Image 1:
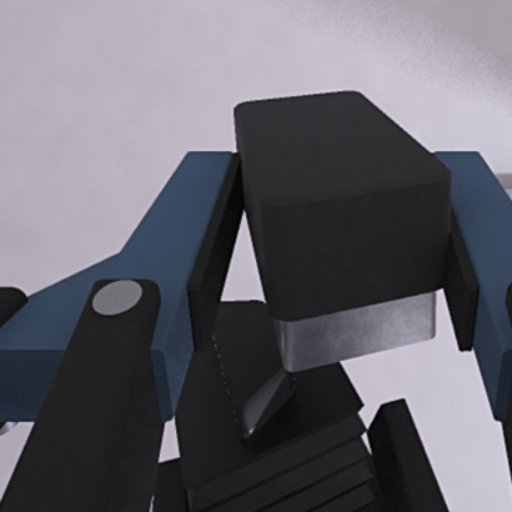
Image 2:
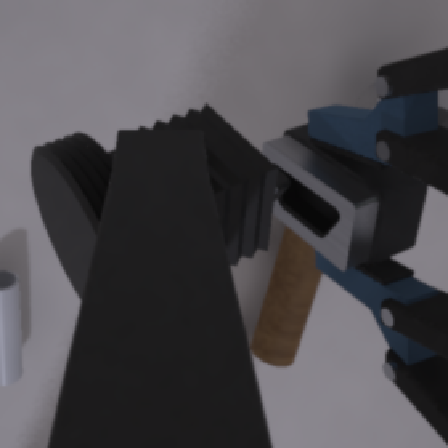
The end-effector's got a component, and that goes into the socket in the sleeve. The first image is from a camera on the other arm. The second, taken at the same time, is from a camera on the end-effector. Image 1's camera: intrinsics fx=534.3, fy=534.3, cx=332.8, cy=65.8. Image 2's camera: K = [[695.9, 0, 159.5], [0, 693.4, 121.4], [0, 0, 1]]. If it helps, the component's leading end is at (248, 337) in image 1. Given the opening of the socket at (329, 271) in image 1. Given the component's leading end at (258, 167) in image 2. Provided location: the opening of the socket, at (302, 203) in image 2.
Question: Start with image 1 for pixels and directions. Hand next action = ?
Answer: Swing the component's rear end 5° to the left, pivoting on its leading end. Turn it 7° anticlockwise, as seen from its rear end. Move the component 13.7 mm to the right and 2.1 mm toward the viewer. Then push it straight in.
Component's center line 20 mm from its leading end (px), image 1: (265, 431)
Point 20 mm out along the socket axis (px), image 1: (332, 375)
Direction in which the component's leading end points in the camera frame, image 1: [-0.11, -0.96, -0.26]
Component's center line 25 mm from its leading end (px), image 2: (174, 201)
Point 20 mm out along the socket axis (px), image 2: (240, 226)
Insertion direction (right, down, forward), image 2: [0.87, -0.24, 0.44]
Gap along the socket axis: 12.4 mm
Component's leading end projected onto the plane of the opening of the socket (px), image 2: (296, 154)
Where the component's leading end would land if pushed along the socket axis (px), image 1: (243, 272)

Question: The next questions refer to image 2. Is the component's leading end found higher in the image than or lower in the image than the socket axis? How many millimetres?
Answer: 12.7 mm higher

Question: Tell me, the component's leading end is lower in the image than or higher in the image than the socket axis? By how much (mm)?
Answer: 12.7 mm higher
